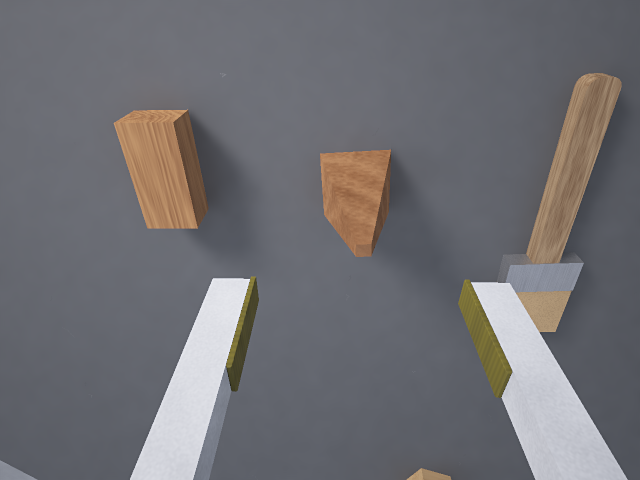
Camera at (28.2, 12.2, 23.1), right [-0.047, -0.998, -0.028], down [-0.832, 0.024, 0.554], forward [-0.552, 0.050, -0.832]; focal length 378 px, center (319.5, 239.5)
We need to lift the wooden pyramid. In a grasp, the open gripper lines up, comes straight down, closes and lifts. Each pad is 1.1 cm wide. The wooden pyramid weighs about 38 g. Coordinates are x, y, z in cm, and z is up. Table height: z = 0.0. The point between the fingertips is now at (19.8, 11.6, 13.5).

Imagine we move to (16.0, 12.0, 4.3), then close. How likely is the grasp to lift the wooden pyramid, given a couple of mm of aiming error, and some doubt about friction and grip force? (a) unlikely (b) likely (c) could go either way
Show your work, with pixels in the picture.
Open fingertips: (284, 234) and (399, 236)
Their height above the table: 4.3 cm
Way in: clear.
The fingers overlap it by 1.9 cm from their tips.
Width at the pads: 2.3 cm
Once gripped, the pads press on it about 15° from head-on.
Weight: about 38 g
Center of mass: (357, 200), 1.0 cm horizontally from the middle of where it's gripped
The pads can hold that.
Answer: b
